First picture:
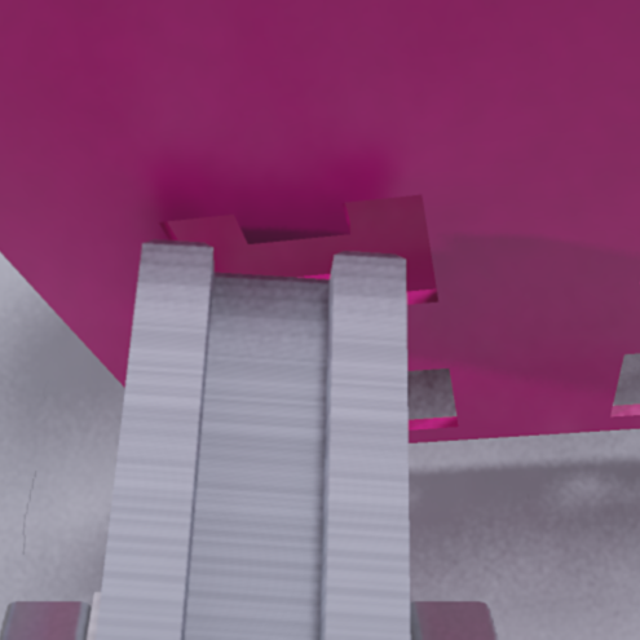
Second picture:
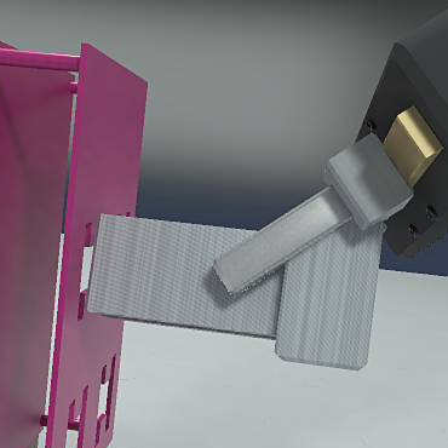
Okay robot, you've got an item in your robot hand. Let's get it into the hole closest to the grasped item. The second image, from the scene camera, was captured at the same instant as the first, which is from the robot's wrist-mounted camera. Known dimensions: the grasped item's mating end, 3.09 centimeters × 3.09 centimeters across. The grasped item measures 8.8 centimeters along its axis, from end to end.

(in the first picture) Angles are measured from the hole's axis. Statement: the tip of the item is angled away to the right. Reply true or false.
true
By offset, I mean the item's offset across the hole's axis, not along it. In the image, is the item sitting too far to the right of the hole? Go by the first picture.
No
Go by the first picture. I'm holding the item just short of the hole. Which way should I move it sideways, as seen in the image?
Right.
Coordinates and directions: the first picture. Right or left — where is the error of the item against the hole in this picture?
Left
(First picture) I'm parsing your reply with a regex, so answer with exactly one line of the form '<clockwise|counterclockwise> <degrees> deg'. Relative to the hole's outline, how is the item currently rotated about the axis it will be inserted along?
clockwise 13 deg
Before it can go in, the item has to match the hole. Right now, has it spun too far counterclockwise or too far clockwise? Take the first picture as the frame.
clockwise
